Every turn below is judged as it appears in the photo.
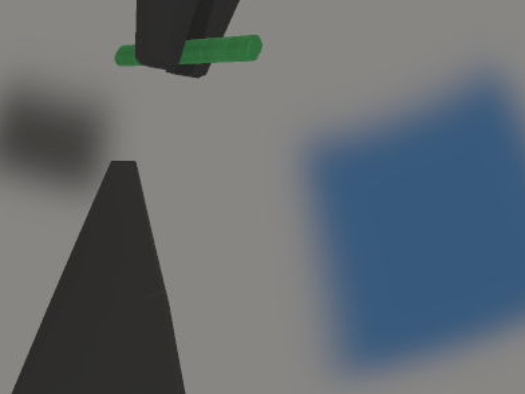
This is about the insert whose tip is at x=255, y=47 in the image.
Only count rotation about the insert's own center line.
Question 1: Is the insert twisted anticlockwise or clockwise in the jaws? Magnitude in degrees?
28° clockwise
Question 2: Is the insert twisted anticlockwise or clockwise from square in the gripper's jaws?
clockwise
